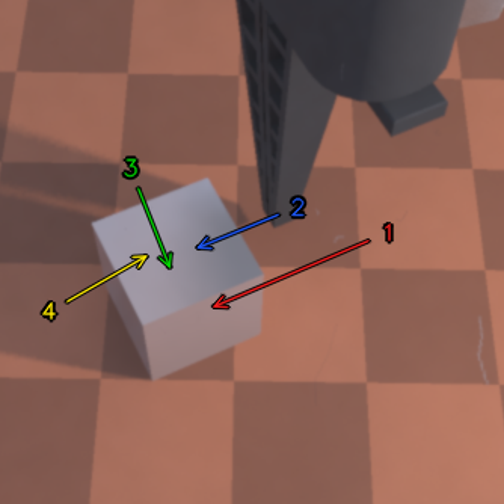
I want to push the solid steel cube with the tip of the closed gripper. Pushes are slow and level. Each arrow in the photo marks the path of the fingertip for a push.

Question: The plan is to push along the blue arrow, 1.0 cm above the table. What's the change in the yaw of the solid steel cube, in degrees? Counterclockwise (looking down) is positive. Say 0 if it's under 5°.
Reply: 11
